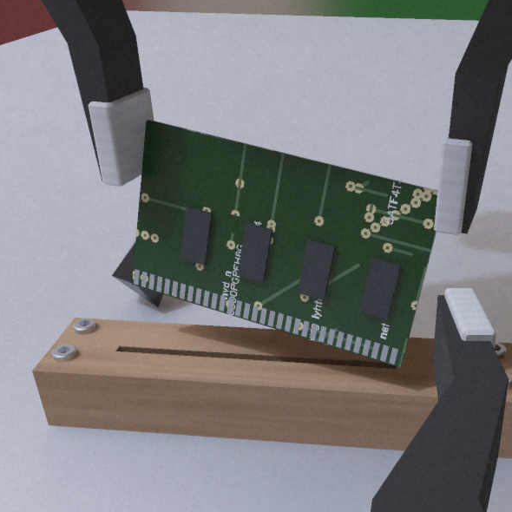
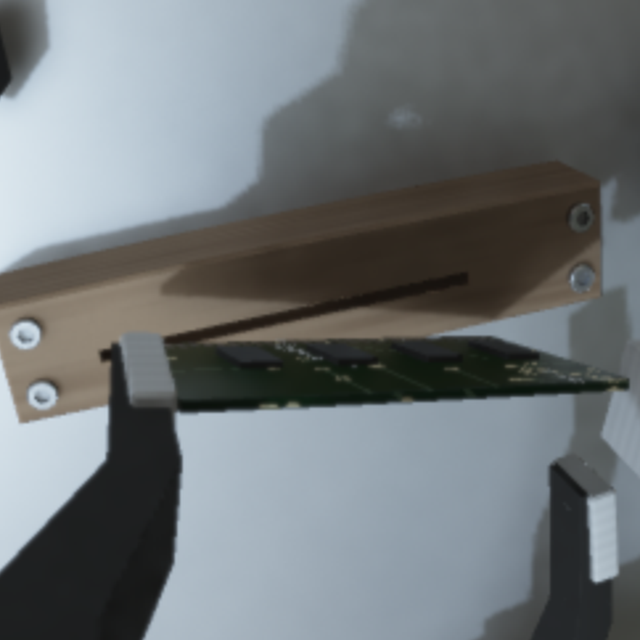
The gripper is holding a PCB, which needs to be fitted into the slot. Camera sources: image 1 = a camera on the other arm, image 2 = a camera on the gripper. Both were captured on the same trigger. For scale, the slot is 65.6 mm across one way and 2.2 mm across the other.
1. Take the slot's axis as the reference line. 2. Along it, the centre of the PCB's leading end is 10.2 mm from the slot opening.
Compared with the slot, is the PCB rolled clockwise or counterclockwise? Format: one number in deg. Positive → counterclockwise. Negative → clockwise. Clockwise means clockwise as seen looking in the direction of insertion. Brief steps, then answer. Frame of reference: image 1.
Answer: Across its leading end, its midline runs from (138, 285) to (395, 365)
Matched to the slot, that would run from (122, 294) to (398, 352)
So it's rolled about 13° clockwise
Answer: -13

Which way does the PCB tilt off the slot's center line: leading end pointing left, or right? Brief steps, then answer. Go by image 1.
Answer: Leading end at (260, 323)
30 mm back along its center line: (283, 190)
If it were straight, that would be at (253, 195)
The difference has a component of 31.1 px right
At about 4.98 px/mm, that's 31.1 / 4.98 = 6.2 mm
Its tail end leans asin(6.2 / 30) = 12° that way, so its leading end points left
Answer: Left

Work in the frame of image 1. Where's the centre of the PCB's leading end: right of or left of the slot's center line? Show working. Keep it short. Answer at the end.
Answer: Leading end at (260, 323), slot at (254, 356)
Gap along the axis ≈ 10.2 mm
Pushed straight in, it lands at (263, 360)
Its miss has a component of 8.1 px right
Scale that way ≈ 4.34 px/mm
Offset = 8.1 / 4.34 = 1.9 mm
Answer: Right

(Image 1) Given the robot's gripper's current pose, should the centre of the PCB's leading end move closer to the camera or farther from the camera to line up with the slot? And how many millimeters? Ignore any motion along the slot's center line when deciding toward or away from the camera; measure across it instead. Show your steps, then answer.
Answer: Image 1: leading end at (260, 323), slot at (254, 356)
Image 2: leading end at (320, 344), slot at (290, 316)
Let g be the gap along the axis, d the offset away from image 1's camera, and s the offset to the right in image 1
s ≈ 1.9 mm
In image 1 it looks 7.3 mm out along the axis: 0.82 g + 0.58 d = 7.3
In image 2 it looks 6.2 mm out along the axis: 0.44 g - 0.89 d + 0.15 s = 6.2
Solving: g = 10.1 mm, d = -1.7 mm
Answer: Farther, 1.7 mm

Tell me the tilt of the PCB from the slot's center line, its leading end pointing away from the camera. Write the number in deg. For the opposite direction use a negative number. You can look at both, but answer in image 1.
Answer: -10

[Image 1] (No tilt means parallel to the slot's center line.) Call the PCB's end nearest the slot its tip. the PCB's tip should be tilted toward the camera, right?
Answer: no
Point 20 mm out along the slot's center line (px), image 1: (249, 281)
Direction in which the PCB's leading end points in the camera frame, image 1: [-0.19, 0.91, 0.36]
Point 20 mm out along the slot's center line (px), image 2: (322, 365)
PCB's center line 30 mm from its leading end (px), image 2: (409, 382)
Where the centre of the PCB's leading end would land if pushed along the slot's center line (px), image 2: (304, 320)

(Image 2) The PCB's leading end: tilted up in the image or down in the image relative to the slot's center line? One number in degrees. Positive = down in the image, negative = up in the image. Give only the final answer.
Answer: 14

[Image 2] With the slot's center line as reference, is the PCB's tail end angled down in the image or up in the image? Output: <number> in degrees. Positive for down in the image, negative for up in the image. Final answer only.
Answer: -14
